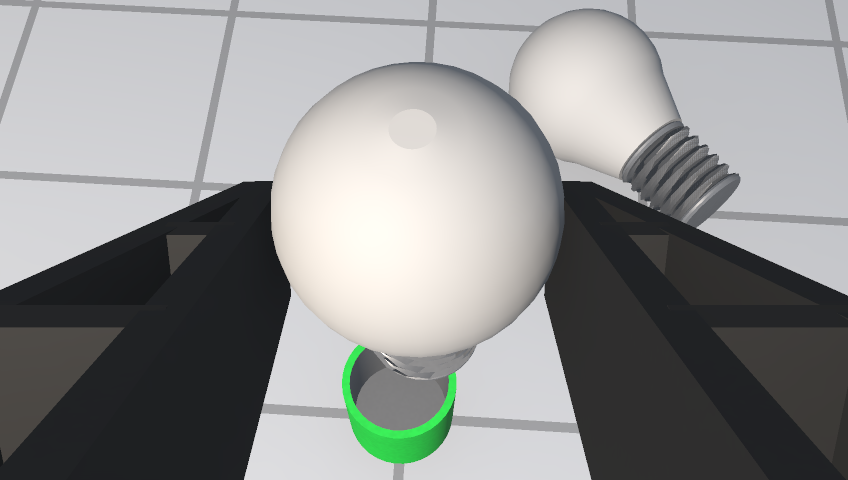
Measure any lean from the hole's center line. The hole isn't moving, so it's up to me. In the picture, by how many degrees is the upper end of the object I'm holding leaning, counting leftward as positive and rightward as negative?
2°

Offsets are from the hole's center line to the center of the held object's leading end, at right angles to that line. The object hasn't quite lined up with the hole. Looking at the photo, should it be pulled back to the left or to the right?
It should be pulled back to the left.

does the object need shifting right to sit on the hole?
no

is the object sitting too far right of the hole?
yes
